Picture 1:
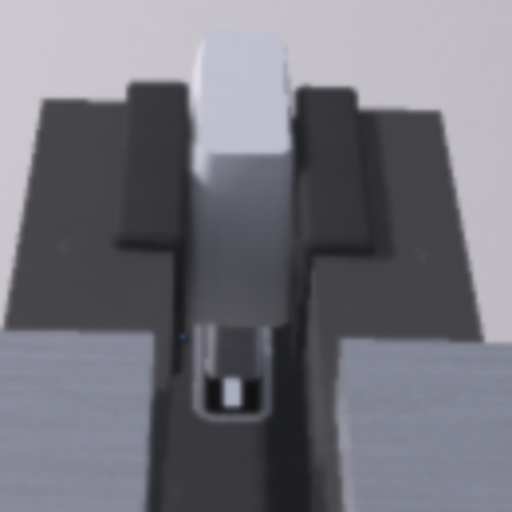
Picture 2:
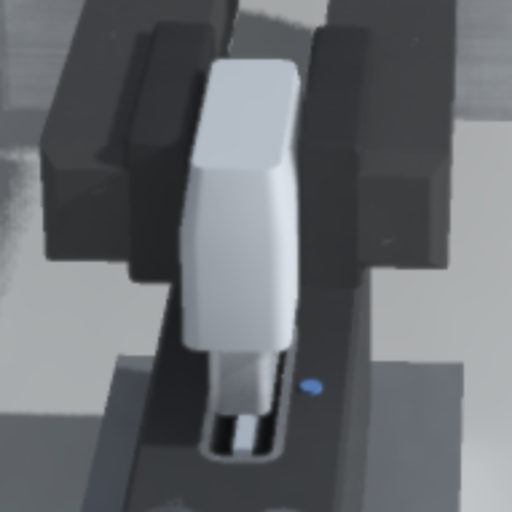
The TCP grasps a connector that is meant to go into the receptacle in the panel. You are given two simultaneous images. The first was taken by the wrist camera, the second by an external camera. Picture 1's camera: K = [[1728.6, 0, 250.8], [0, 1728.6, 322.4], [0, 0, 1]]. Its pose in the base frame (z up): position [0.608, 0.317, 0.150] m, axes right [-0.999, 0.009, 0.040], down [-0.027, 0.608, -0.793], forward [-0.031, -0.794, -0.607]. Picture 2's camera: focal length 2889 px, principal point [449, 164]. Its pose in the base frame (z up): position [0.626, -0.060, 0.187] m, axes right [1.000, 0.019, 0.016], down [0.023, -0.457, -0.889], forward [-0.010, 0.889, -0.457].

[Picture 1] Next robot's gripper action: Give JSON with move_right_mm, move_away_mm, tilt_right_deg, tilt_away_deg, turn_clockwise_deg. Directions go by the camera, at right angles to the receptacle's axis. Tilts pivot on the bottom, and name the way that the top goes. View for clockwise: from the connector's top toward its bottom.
{"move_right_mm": 0.0, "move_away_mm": 0.0, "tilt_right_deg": 0, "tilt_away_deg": 0, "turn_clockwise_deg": 0}
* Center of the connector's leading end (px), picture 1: [234, 306]
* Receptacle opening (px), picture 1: [232, 339]
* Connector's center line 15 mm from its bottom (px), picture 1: [239, 181]
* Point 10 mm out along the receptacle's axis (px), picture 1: [236, 259]
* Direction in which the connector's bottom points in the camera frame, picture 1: [-0.04, 0.79, 0.61]
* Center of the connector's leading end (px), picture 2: [249, 349]
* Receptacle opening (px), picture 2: [250, 387]
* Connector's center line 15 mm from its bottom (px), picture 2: [247, 210]
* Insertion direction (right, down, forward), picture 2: [-0.02, 0.89, 0.46]
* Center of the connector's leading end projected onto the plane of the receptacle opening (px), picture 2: [250, 387]
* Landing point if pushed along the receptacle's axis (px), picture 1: [232, 339]
